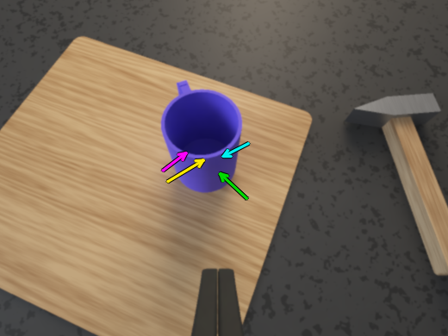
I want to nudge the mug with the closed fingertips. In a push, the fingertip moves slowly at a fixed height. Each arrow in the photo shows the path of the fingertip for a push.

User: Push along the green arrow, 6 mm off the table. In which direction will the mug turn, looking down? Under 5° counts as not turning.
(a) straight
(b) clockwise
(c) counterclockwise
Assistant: a
